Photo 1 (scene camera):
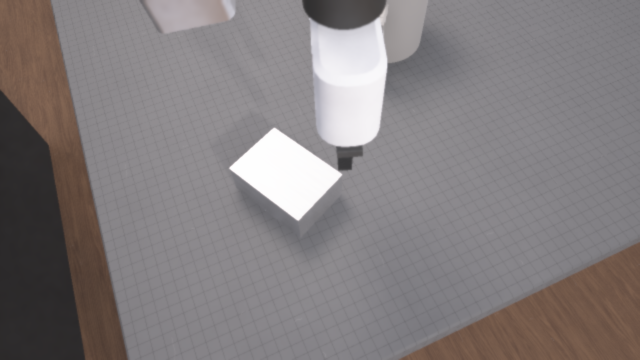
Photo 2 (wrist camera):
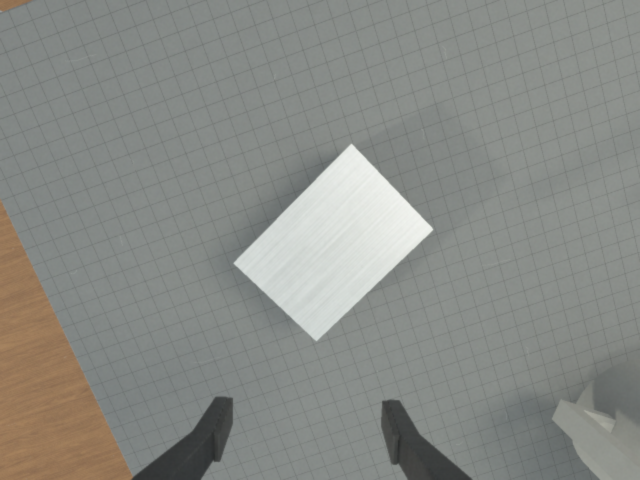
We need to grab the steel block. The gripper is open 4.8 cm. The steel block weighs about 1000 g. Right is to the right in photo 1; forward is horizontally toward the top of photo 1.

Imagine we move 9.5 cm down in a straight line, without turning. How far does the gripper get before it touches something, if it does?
About 9.1 cm
